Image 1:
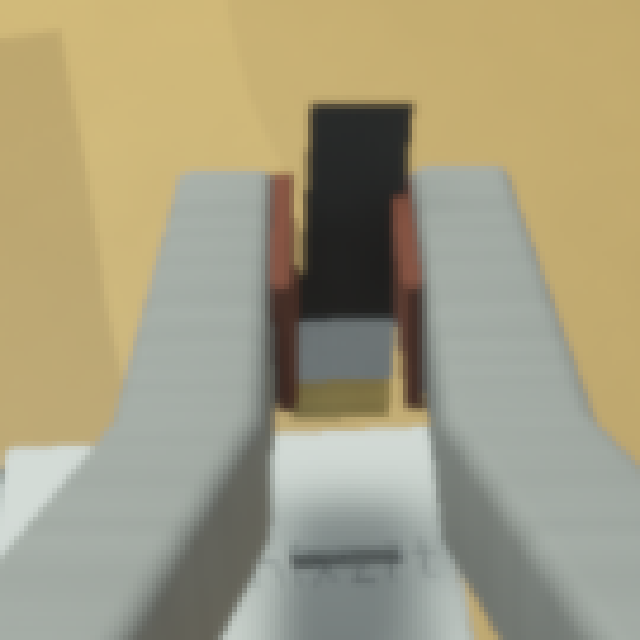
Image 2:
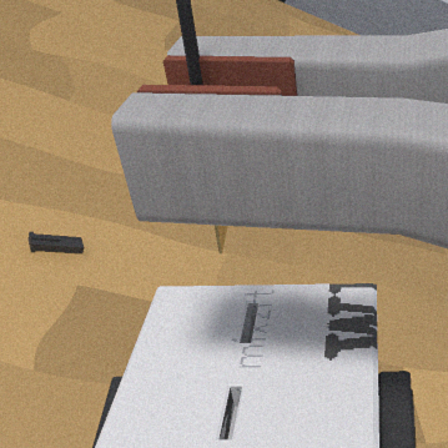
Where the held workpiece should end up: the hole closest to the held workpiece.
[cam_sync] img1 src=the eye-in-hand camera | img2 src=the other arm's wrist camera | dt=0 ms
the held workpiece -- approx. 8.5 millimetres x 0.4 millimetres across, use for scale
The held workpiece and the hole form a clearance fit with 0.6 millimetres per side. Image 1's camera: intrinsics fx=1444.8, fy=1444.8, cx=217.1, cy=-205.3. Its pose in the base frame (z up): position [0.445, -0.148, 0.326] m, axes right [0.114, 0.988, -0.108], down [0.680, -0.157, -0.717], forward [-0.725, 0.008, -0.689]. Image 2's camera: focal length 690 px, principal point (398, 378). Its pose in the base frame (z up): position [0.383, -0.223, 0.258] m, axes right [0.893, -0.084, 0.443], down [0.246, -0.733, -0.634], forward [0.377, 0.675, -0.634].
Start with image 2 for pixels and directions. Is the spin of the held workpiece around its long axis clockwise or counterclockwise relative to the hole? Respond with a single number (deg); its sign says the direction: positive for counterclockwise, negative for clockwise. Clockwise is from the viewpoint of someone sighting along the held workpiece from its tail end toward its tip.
5
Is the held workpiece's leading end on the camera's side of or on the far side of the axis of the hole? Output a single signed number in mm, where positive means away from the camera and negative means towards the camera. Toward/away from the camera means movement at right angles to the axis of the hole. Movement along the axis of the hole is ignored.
1
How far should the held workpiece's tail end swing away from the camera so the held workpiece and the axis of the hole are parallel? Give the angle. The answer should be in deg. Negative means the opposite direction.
-5
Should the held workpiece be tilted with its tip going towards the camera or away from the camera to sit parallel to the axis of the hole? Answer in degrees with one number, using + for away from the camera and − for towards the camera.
5
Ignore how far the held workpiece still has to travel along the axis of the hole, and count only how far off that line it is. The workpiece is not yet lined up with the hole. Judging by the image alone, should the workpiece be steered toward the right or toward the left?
Toward the right
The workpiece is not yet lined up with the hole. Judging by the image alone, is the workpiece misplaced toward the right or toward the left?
Toward the left
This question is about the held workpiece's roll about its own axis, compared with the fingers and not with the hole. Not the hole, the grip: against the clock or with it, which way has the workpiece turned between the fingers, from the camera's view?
against
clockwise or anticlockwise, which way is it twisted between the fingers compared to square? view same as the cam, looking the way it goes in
anticlockwise
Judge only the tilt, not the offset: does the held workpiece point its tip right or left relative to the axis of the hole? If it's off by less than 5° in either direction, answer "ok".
ok
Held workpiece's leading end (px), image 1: (340, 416)
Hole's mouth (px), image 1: (344, 556)
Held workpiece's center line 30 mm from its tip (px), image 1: (361, 108)
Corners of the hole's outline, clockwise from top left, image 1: (289, 551), (398, 545), (400, 560), (290, 566)
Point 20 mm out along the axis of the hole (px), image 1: (336, 368)
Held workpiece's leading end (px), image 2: (223, 239)
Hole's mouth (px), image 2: (249, 321)
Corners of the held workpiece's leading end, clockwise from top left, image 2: (224, 226), (227, 226), (222, 253), (219, 253)
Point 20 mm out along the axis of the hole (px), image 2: (227, 196)
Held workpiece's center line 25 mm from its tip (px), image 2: (189, 35)
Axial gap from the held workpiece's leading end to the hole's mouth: 14 mm
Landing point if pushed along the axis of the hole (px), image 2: (239, 320)
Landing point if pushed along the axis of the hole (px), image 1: (345, 542)
